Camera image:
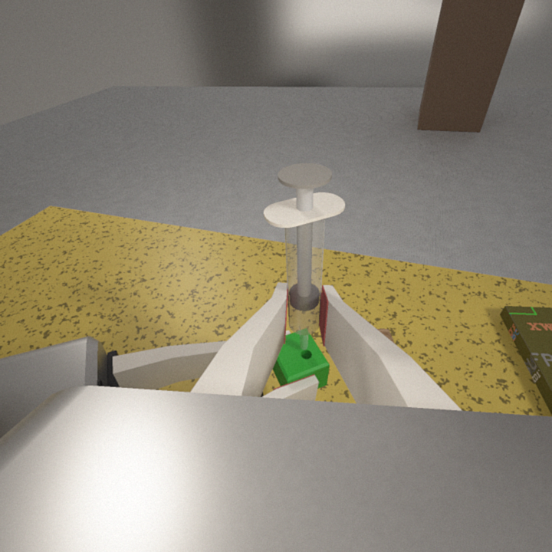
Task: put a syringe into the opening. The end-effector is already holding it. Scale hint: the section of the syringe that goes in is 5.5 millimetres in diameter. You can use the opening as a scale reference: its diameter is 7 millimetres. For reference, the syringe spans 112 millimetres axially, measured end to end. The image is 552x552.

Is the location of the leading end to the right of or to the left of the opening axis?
left
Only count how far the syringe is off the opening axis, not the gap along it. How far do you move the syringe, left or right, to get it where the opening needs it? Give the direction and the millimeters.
1.7 mm right
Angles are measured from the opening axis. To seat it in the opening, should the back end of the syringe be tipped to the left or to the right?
right
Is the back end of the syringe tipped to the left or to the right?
left
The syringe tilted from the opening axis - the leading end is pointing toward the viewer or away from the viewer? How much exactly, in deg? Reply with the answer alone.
0 degrees
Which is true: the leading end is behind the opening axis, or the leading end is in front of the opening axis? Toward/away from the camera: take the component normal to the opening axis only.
behind
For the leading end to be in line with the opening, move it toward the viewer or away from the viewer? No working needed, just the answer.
toward
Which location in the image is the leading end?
(304, 347)
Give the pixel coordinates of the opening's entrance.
(306, 354)
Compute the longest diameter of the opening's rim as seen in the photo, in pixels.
11
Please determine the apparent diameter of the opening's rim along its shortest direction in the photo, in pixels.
9
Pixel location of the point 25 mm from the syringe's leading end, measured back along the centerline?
(304, 320)
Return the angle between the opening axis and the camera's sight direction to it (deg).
36
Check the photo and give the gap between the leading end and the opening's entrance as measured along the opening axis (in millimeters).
3.1
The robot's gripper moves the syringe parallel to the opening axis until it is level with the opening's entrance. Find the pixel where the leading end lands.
(303, 350)
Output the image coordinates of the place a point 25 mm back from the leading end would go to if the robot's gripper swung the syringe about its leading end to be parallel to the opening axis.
(305, 320)
